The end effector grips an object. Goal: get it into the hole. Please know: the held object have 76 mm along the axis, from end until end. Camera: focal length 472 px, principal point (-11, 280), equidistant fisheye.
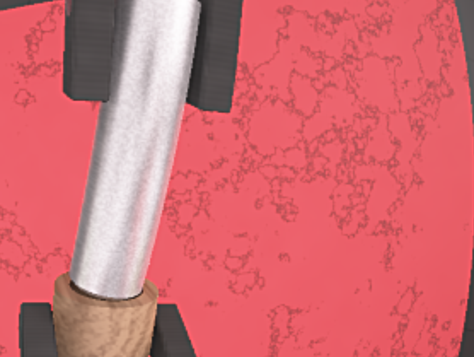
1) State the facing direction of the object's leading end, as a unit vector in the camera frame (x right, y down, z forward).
[-0.11, 0.89, 0.45]
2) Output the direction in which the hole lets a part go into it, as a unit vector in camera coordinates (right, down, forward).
[0.00, 0.93, 0.37]
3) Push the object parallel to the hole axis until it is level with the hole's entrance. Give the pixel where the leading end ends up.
(104, 289)
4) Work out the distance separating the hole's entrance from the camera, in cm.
13.0 cm
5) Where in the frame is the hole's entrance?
(106, 286)
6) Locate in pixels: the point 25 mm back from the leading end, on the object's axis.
(124, 195)
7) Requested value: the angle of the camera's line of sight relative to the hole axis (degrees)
68.6
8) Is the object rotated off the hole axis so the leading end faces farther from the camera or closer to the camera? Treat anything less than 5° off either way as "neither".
neither
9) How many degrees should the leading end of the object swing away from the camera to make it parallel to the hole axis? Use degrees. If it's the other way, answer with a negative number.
-3.4
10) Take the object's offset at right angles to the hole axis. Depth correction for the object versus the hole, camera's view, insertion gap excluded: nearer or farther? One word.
farther
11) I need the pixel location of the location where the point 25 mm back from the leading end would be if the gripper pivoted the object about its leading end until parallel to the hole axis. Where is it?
(111, 192)
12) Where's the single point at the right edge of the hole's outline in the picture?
(143, 289)
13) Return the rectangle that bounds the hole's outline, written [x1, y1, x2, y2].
[69, 272, 143, 301]
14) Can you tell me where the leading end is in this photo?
(104, 284)
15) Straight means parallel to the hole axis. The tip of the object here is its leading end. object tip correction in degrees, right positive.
7.6
